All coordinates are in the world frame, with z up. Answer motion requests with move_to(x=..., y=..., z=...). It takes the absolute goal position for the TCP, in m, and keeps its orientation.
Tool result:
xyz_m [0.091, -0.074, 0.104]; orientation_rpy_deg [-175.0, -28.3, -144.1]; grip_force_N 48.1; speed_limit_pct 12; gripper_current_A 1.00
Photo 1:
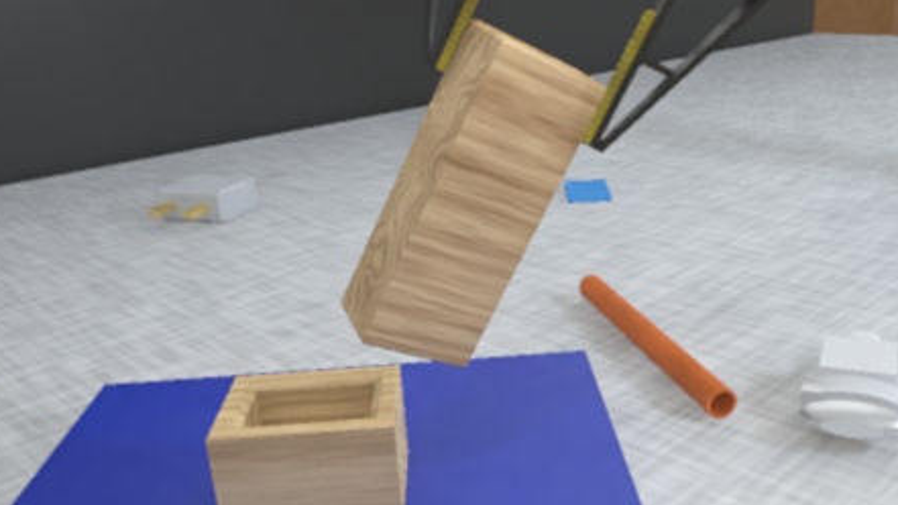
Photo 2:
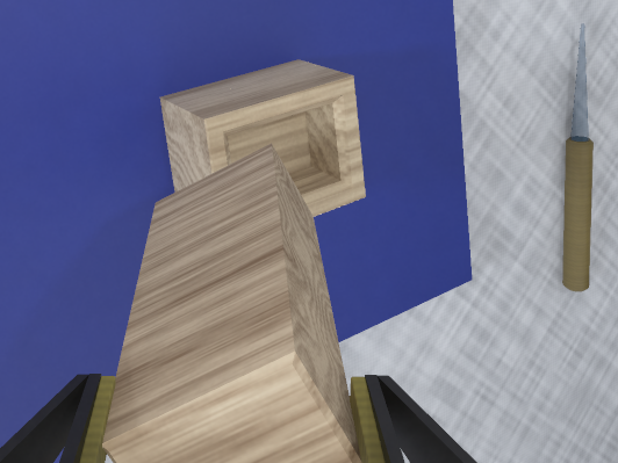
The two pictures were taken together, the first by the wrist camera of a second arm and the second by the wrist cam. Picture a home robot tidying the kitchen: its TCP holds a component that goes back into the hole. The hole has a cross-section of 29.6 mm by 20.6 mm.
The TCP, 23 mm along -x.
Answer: move_to(x=0.068, y=-0.074, z=0.104)

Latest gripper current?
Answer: 1.00 A

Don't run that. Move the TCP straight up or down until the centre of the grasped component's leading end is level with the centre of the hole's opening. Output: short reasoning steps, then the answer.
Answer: Now at [0.091, -0.074, 0.104]
Move by [0.000, 0.000, -0.015]
x: 0.091 + 0.000 = 0.091
y: -0.074 + 0.000 = -0.074
z: 0.104 - 0.015 = 0.089
Answer: move_to(x=0.091, y=-0.074, z=0.089)
